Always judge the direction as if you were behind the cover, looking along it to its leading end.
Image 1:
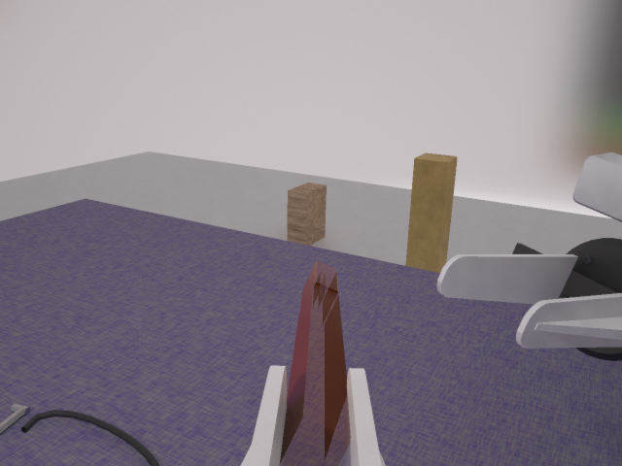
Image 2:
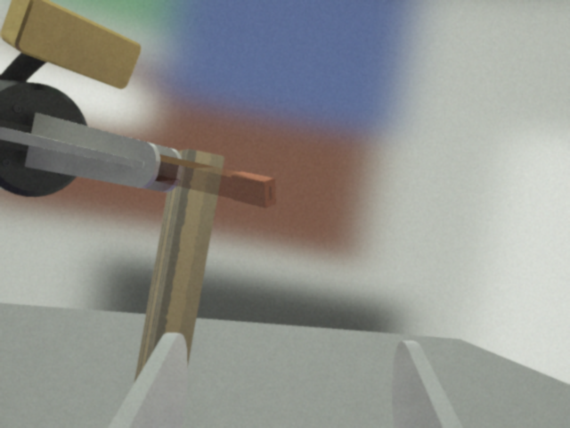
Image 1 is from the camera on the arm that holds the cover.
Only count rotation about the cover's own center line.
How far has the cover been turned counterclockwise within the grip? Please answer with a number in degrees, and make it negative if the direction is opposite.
-22
